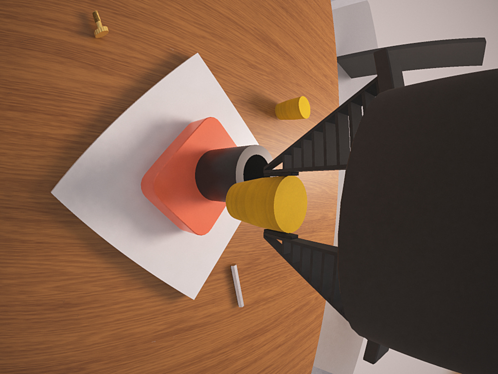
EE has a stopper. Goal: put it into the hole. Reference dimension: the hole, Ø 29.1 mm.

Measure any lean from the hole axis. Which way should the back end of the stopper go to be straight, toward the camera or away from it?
Away from the camera, by 3°.
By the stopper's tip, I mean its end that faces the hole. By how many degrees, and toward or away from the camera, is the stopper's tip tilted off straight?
3 degrees, away from the camera.
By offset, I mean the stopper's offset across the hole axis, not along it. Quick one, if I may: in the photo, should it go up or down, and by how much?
Up, 17.7 mm
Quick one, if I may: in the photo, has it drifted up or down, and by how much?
Down, 17.7 mm
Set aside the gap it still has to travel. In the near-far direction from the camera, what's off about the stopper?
It's too near the camera.
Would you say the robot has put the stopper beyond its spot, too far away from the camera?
No
